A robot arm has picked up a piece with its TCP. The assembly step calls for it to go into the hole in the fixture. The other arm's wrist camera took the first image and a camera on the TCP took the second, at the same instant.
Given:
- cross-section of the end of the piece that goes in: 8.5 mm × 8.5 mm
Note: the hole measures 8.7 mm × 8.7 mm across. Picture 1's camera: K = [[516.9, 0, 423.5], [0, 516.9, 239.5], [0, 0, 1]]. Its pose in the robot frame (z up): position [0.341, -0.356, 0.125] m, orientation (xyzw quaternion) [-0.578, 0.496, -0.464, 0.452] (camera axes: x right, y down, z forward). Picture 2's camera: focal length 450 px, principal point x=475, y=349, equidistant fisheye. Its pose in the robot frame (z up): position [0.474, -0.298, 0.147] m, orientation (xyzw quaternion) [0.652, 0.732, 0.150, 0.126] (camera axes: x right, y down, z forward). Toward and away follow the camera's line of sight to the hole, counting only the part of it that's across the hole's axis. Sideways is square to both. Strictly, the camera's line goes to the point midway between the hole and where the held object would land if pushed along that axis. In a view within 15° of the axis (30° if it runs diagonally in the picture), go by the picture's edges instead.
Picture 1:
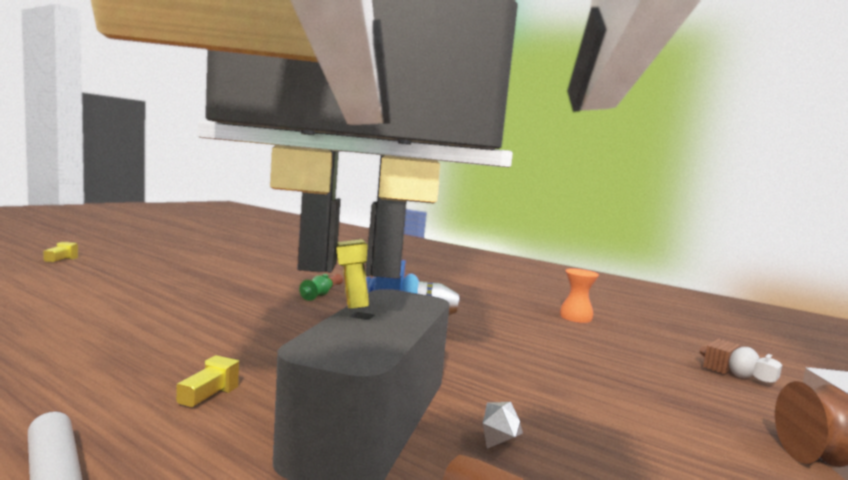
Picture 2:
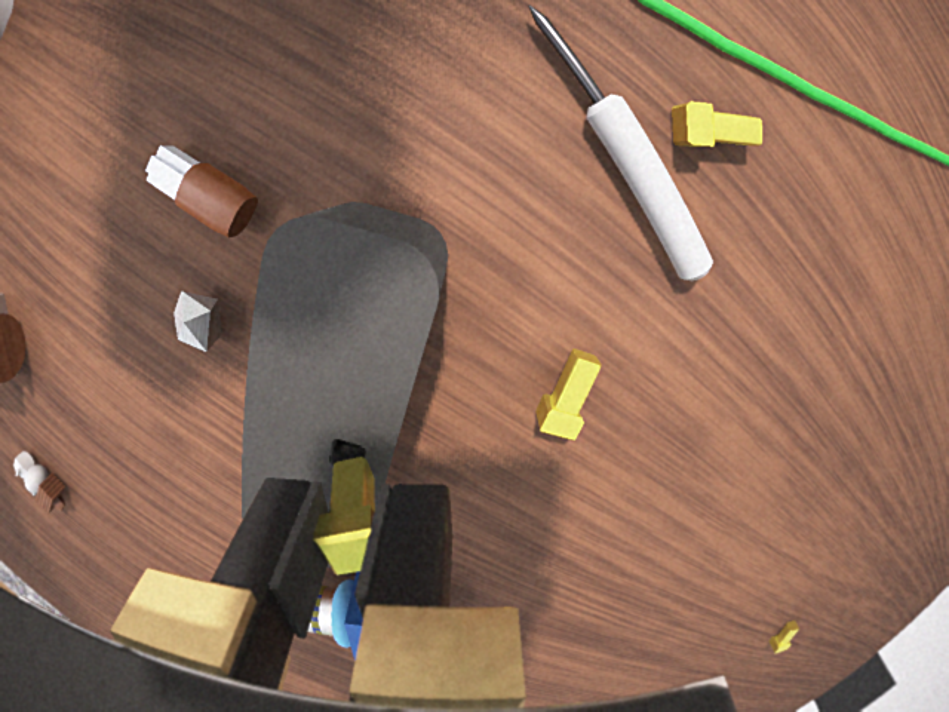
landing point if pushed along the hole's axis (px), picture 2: x=357, y=463
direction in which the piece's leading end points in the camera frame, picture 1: [0.09, 0.99, 0.11]
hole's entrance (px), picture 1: x=362, y=315

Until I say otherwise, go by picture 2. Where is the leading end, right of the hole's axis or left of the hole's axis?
right
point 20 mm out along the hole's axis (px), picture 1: x=366, y=267
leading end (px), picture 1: x=357, y=305
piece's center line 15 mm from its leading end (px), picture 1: x=353, y=269
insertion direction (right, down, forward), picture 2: [-0.01, -0.38, 0.92]
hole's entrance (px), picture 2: x=347, y=456
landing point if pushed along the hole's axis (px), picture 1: x=357, y=313
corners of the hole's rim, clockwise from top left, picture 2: x=332, y=437, x=367, y=447, x=360, y=473, x=327, y=464

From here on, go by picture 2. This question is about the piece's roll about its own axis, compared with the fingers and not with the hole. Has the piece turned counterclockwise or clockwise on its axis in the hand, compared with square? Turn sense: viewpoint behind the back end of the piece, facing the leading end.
counterclockwise

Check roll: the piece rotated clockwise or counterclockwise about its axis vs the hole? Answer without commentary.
counterclockwise

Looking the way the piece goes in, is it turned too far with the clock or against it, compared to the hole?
Against it
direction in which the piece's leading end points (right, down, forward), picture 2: [-0.19, -0.43, 0.88]

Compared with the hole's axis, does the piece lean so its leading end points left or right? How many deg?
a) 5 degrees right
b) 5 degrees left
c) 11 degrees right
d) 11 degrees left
d

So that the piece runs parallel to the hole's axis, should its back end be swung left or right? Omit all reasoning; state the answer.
left
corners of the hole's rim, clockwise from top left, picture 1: x=348, y=316, x=356, y=311, x=376, y=314, x=368, y=320
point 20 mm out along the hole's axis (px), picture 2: x=326, y=510
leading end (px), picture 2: x=354, y=472

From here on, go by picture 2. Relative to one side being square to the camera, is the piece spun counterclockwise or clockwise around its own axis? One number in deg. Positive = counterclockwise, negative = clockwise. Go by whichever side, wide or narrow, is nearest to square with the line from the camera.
20

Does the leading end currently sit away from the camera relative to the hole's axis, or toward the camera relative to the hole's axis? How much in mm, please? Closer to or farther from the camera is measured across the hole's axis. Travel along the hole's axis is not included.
1 mm away

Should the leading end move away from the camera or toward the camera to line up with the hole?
toward
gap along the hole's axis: 4 mm
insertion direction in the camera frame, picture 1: [-0.09, 0.98, 0.16]
